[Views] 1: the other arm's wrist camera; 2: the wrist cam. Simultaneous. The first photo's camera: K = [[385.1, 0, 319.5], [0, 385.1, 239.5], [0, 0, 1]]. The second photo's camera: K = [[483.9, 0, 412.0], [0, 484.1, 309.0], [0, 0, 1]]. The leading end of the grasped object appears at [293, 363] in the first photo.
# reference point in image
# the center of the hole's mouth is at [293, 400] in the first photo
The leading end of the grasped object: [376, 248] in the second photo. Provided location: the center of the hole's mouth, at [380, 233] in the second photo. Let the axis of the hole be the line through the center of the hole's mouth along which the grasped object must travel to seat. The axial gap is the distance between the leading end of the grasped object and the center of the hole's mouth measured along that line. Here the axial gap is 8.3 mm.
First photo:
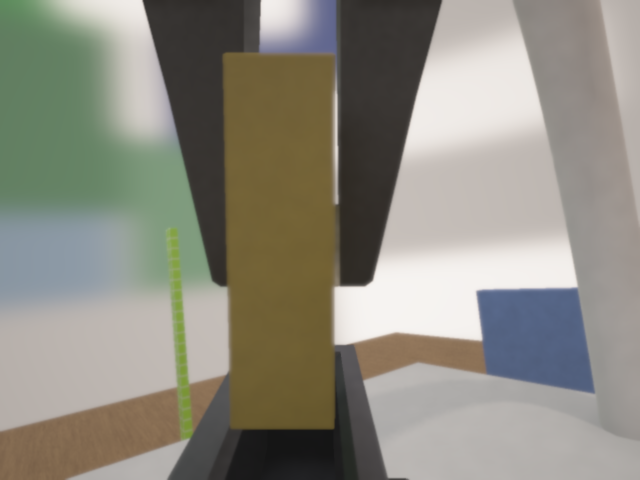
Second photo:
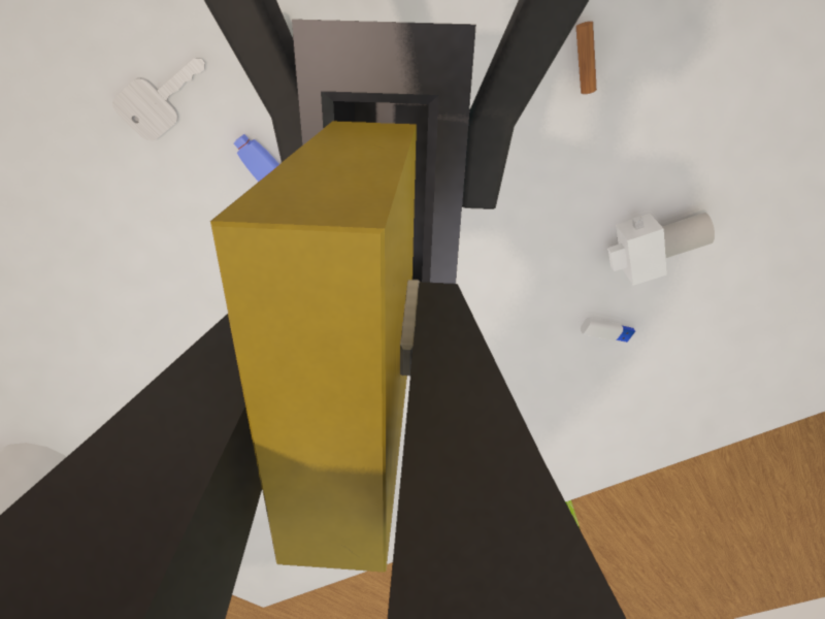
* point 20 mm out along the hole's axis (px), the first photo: [293, 310]
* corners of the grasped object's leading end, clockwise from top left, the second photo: [332, 121], [416, 123], [410, 349], [345, 345]
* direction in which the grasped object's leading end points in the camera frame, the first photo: [0.00, 1.00, 0.08]
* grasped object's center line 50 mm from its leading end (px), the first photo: [292, 129]
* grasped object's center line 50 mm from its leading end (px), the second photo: [327, 406]
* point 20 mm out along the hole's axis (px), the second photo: [368, 271]
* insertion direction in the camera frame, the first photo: [0.00, 1.00, 0.08]
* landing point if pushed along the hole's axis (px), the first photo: [293, 400]
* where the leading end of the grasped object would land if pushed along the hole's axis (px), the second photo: [380, 234]

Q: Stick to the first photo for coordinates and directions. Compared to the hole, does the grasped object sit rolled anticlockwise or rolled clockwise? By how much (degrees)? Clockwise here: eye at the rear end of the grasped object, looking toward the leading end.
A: 0°

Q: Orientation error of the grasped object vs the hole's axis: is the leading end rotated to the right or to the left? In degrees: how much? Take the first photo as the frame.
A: 0°

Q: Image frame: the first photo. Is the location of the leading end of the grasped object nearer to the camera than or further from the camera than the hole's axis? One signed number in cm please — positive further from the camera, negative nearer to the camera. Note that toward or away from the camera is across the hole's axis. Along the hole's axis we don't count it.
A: 0.0
